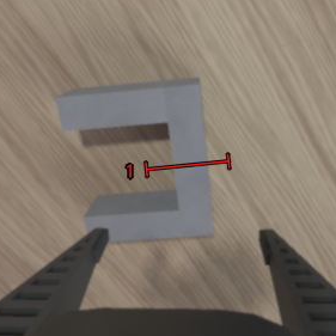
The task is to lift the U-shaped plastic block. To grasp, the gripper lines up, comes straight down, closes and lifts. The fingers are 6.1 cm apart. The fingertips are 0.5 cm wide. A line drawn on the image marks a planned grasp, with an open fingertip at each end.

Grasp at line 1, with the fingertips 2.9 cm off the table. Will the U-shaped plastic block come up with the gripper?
Yes
